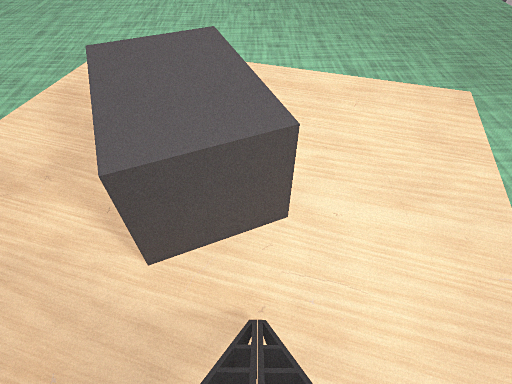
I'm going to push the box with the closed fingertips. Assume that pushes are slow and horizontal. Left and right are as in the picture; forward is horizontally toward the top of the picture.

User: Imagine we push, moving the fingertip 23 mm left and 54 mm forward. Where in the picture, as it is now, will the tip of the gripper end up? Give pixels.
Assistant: (213, 218)

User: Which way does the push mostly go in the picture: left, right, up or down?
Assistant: up

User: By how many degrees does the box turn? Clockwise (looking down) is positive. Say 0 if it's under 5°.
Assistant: 0
